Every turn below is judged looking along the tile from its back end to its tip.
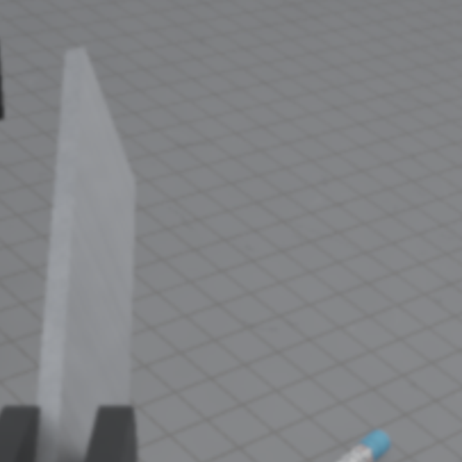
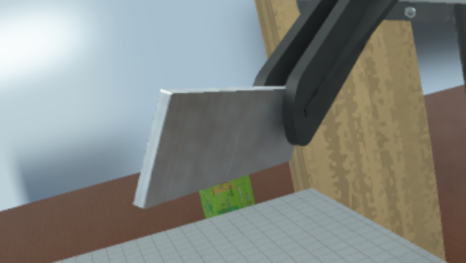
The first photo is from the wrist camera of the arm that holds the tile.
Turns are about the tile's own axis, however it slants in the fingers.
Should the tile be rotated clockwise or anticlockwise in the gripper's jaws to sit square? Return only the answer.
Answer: Clockwise
